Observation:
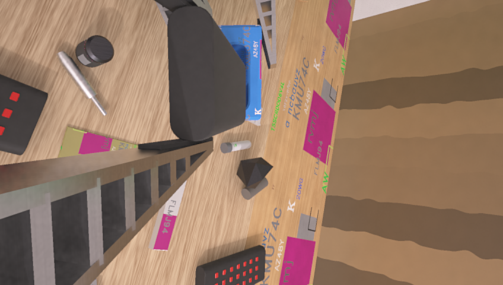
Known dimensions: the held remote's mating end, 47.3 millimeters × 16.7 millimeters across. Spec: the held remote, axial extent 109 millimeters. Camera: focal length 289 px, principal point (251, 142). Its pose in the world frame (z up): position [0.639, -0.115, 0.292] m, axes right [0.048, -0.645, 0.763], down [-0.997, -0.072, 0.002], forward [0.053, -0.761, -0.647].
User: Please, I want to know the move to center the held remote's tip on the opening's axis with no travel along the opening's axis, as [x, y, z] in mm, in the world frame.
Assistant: [11.7, 1.2, 1.3]
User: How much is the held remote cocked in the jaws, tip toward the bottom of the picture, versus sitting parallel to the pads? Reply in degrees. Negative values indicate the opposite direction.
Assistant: -1
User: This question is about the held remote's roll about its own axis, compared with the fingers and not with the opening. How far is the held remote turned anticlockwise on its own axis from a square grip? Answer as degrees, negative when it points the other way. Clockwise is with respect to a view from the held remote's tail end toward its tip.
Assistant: 0
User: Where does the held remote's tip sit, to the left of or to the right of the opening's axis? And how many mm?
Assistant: 0.8 mm left
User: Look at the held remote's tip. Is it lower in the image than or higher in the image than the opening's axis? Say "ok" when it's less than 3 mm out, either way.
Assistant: Lower
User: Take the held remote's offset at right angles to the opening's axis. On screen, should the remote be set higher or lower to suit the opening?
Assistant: higher
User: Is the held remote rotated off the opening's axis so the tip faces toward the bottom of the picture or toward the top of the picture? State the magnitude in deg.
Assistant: 1 degree up
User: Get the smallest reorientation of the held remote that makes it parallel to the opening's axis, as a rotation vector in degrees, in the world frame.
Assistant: [2, 1, 0]
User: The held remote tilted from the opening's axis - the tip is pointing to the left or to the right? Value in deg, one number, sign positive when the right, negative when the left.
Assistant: 2
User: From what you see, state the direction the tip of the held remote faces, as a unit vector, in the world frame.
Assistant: [0.16, -0.80, -0.58]
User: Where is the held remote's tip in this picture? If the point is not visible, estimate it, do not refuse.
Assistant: (234, 93)
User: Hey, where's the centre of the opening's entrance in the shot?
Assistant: (236, 77)
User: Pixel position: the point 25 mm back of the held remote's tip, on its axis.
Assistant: (228, 91)
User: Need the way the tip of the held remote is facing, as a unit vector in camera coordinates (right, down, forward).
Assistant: [0.08, -0.11, 0.99]
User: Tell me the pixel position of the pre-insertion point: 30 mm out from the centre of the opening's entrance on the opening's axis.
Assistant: (231, 71)
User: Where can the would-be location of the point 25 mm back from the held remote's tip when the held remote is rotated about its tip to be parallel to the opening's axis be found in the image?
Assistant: (230, 90)
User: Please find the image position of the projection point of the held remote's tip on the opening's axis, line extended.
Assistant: (235, 76)
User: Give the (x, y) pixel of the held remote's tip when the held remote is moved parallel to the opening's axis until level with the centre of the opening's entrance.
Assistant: (235, 93)
